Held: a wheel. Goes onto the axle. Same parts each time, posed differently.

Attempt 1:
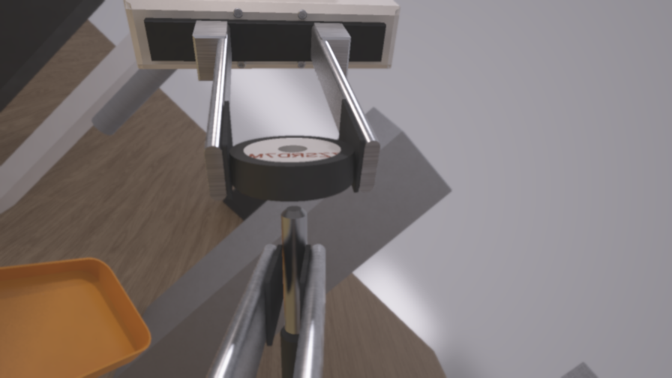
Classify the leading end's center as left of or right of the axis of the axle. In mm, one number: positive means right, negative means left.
0.0

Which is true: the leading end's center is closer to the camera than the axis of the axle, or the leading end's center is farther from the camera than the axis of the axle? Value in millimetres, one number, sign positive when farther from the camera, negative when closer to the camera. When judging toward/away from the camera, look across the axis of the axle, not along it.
0.0
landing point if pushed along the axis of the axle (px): [293, 208]
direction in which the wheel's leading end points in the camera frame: [-0.01, 0.94, 0.33]

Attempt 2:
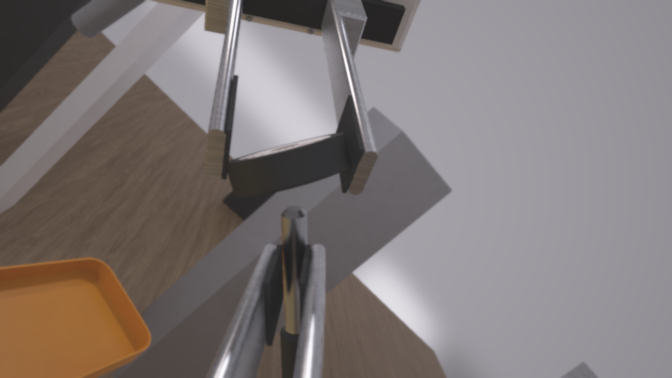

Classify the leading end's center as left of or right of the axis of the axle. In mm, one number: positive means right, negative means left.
0.1

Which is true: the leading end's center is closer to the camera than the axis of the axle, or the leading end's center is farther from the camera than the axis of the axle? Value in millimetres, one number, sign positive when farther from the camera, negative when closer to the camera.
0.2
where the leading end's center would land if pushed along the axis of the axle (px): [294, 208]
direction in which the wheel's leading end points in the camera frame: [0.24, 0.96, 0.17]

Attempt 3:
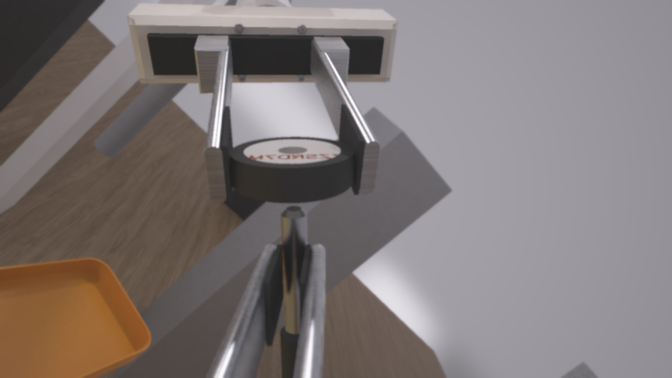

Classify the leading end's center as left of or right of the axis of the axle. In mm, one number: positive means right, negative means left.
0.0

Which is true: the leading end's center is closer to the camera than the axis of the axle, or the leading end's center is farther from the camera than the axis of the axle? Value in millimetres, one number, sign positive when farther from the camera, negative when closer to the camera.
0.0
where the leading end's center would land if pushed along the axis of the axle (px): [294, 208]
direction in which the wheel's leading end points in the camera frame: [-0.01, 0.94, 0.33]

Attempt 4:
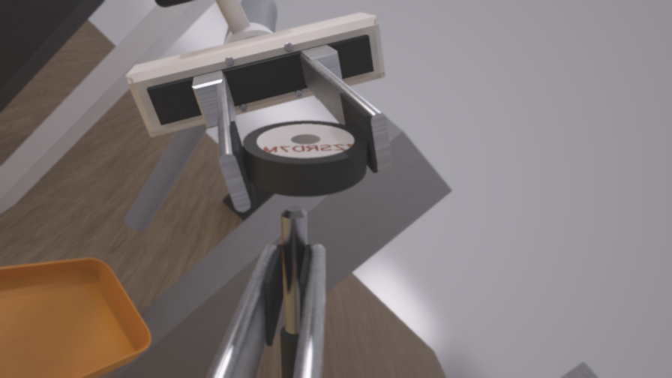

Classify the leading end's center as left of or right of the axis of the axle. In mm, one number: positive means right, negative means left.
4.4

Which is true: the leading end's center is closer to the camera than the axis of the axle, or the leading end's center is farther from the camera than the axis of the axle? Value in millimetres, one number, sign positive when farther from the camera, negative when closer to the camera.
1.2
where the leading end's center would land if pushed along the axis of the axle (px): [306, 207]
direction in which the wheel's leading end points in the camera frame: [-0.01, 0.89, 0.45]

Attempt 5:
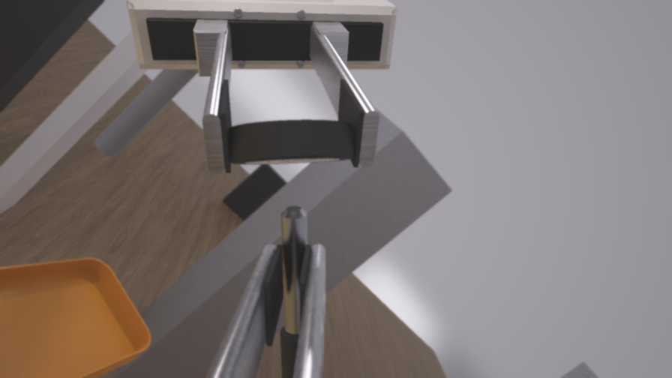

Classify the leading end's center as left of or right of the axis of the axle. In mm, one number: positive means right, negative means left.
0.0

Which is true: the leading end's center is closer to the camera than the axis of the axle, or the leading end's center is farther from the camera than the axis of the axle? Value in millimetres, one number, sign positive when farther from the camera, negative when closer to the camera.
-0.1
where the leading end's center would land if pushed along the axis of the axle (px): [293, 208]
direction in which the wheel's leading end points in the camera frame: [0.04, 1.00, 0.03]

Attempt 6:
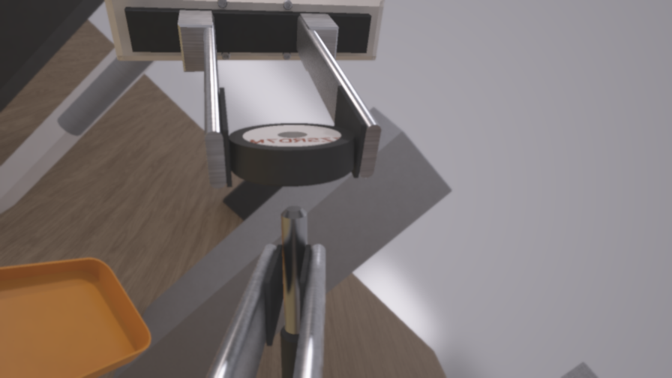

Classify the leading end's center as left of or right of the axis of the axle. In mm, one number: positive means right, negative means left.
0.0

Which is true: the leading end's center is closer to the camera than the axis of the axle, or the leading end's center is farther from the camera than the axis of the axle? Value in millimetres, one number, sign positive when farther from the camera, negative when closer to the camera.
0.0
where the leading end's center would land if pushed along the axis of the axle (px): [293, 208]
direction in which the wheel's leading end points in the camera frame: [-0.01, 0.94, 0.33]

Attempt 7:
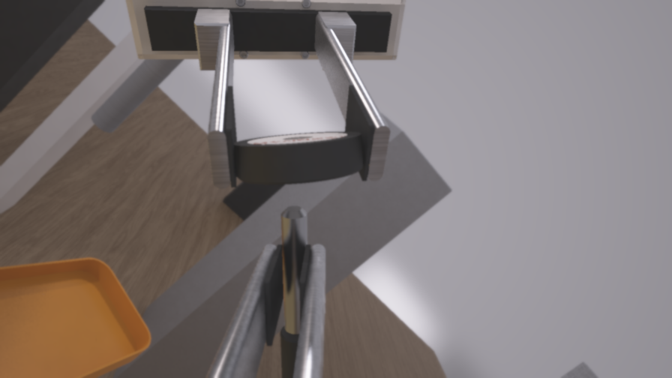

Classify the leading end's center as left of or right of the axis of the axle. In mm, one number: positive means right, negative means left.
2.5

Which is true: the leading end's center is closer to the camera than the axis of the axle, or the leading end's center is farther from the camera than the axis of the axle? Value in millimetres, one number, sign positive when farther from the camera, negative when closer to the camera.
-4.7
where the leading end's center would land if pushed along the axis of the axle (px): [301, 213]
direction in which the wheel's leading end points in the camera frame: [0.07, 0.98, 0.20]

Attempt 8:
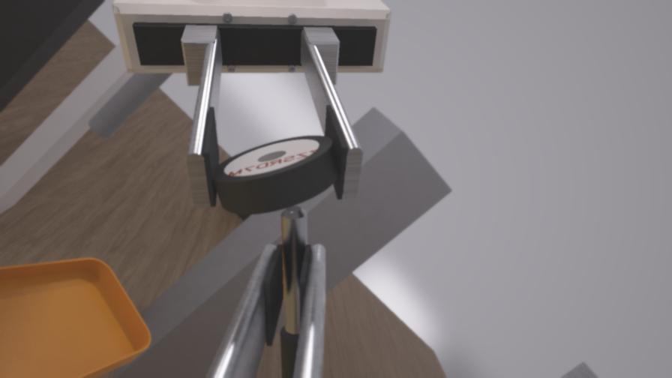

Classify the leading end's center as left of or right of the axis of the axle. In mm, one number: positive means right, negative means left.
-4.0

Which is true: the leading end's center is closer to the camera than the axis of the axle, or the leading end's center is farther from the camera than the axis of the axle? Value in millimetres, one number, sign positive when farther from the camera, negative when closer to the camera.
-1.5
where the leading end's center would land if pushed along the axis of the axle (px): [282, 210]
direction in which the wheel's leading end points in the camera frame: [0.23, 0.90, 0.36]
